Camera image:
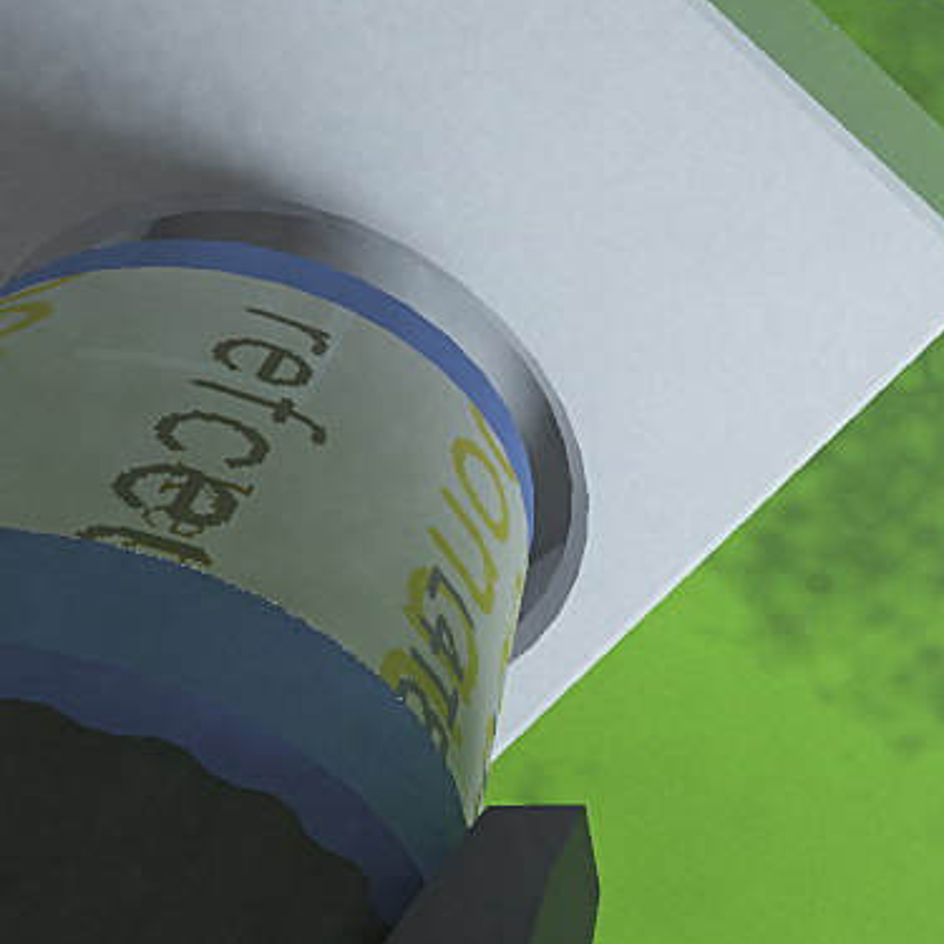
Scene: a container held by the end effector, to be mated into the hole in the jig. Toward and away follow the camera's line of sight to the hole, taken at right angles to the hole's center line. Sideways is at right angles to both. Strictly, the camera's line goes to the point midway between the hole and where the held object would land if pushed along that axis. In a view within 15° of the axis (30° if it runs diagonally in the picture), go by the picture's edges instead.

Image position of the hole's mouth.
[288, 478]
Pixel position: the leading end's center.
[248, 487]
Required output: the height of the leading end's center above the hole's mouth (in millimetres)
10 mm
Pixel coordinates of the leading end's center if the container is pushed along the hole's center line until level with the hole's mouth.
[306, 429]
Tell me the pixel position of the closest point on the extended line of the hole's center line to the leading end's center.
[229, 539]
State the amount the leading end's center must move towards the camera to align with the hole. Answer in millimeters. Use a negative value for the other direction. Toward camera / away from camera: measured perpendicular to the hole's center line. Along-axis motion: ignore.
-5
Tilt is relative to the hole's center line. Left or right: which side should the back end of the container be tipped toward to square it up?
Left
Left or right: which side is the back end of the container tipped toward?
Right
